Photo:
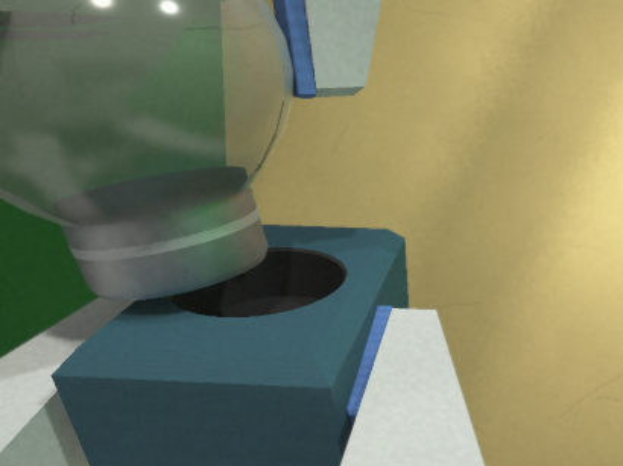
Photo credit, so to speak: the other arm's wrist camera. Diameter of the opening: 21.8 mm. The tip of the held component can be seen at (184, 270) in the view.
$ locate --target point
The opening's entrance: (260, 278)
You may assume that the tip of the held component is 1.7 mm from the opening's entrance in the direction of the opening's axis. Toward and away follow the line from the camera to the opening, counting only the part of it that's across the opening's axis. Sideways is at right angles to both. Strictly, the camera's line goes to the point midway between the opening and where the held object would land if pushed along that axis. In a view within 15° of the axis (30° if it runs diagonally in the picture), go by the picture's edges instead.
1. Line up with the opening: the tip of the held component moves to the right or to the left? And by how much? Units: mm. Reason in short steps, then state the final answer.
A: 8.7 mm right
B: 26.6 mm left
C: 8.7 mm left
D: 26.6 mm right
Leading end at (184, 270), opening at (260, 278)
Gap along the axis ≈ 1.7 mm
Pushed straight in, it lands at (188, 282)
Its miss has a component of 71.6 px to the left
Scale that way ≈ 8.19 px/mm
Offset = 71.6 / 8.19 = 8.7 mm
Final answer: A
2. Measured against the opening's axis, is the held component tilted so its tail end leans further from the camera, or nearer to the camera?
further
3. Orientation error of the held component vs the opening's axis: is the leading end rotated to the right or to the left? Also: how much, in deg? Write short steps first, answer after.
Leading end at (184, 270)
20 mm back along its center line: (123, 102)
If it were straight, that would be at (140, 103)
The difference has a component of 18.1 px to the left
At about 9.93 px/mm, that's 18.1 / 9.93 = 1.8 mm
Its tail end leans asin(1.8 / 20) = 5° that way, so its leading end points to the right
Final answer: right, 5°
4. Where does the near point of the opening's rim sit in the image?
(272, 312)
